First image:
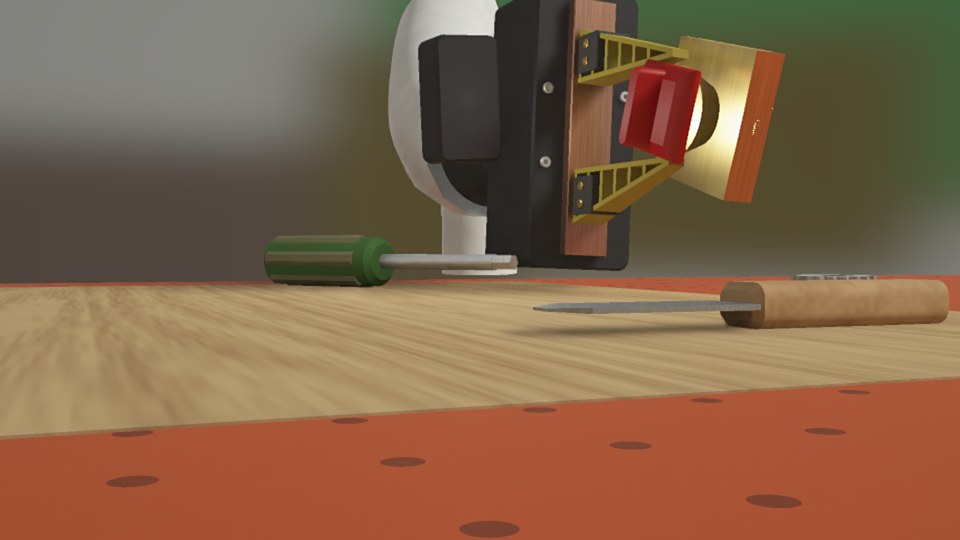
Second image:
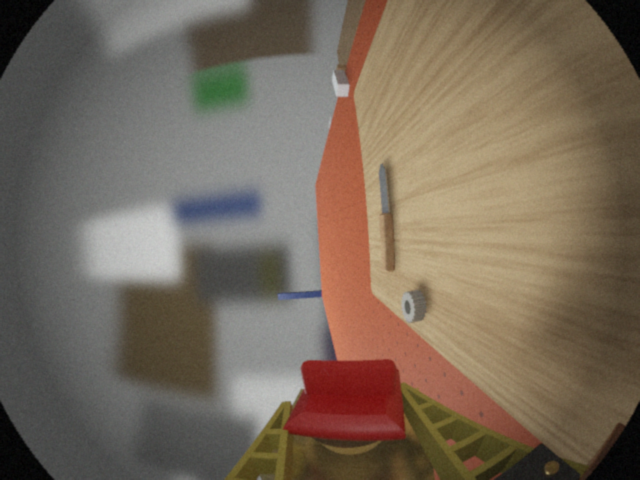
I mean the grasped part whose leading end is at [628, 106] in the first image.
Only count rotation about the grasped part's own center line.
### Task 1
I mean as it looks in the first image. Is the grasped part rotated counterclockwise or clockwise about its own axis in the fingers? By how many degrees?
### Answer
17° clockwise
